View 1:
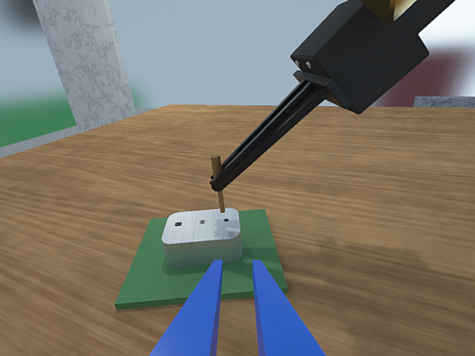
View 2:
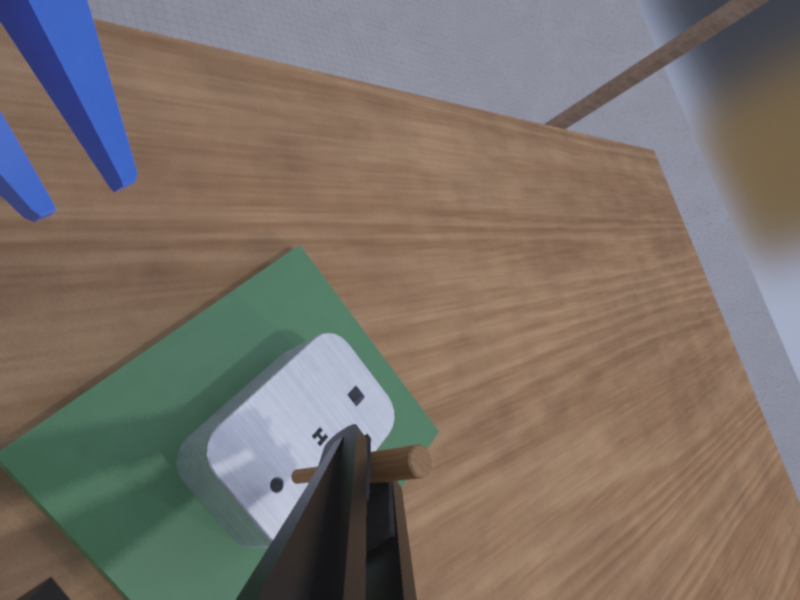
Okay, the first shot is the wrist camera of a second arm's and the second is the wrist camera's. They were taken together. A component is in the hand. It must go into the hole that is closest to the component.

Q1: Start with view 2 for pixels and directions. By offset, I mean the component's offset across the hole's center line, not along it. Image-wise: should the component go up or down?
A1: Down
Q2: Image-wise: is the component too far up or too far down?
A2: Too far up
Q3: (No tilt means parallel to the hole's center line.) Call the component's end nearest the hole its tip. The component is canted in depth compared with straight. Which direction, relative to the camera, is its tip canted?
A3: Toward the camera
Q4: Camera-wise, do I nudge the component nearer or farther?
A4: nearer
